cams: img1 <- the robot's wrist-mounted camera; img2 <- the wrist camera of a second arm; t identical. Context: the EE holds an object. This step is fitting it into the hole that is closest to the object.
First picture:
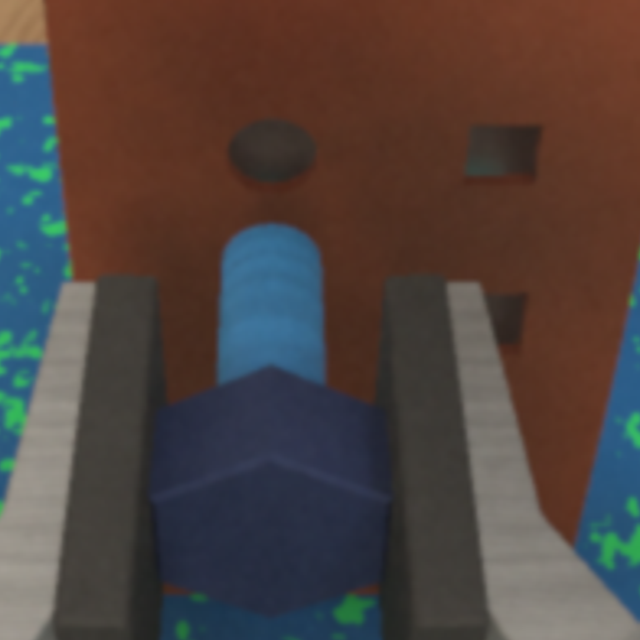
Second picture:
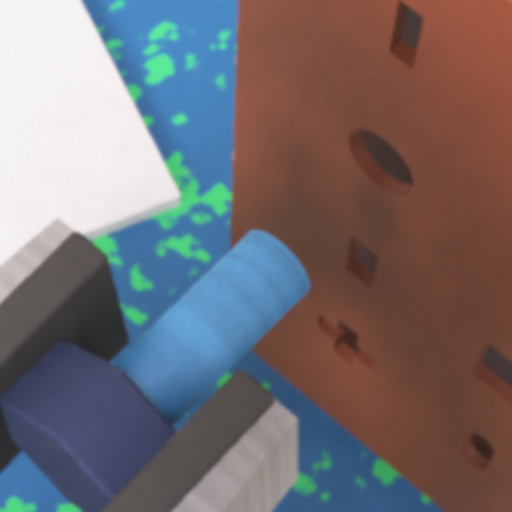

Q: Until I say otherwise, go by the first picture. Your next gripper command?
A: It's lined up and straight, so push it straight in.
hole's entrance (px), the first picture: (272, 157)
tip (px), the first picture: (271, 262)
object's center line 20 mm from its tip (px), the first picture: (271, 397)
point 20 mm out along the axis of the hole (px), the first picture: (272, 266)
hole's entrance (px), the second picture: (381, 163)
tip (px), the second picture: (278, 262)
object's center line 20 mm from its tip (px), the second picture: (167, 370)
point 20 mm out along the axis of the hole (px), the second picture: (276, 265)
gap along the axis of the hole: 19 mm
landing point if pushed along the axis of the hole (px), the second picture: (380, 162)
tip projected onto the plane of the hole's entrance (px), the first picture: (271, 157)
